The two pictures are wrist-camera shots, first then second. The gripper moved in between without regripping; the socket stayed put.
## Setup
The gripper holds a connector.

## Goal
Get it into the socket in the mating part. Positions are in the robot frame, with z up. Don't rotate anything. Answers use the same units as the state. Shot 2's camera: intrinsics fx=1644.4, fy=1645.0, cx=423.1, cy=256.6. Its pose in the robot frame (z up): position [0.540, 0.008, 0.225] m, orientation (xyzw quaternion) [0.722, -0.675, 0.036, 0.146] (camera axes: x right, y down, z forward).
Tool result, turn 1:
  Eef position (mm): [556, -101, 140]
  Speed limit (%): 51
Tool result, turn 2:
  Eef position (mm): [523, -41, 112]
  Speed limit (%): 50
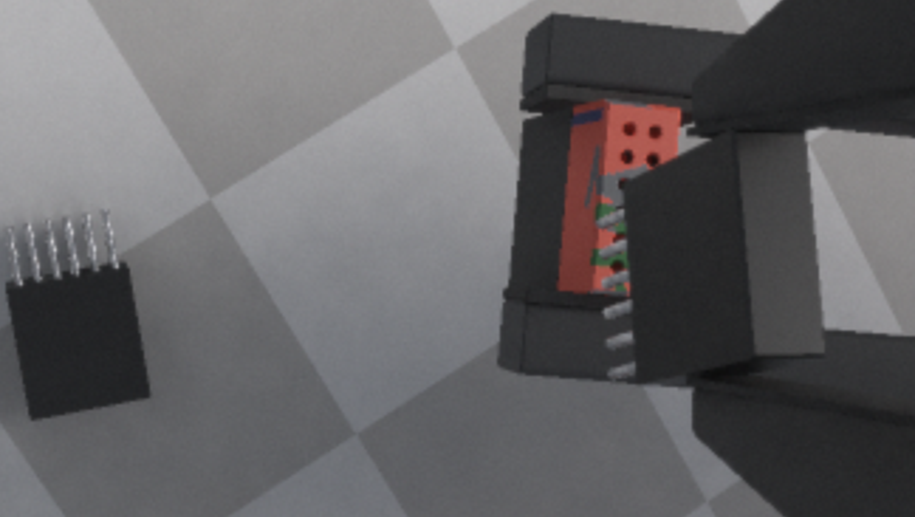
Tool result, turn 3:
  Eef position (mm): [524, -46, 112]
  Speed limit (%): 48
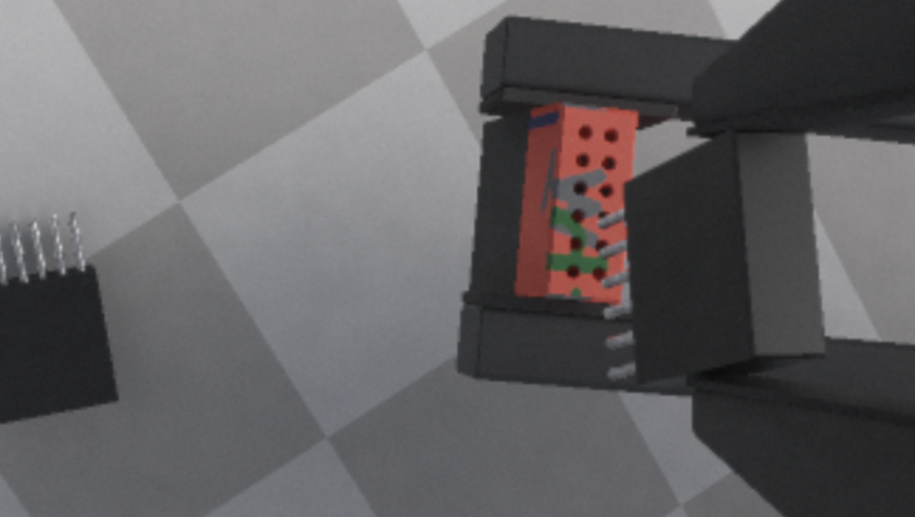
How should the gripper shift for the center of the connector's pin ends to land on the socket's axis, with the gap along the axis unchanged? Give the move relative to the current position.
[8, -1, -1]
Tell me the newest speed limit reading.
48%
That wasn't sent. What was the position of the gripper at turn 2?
[523, -41, 112]
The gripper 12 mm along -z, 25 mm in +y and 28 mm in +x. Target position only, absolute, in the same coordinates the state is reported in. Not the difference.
[552, -21, 100]
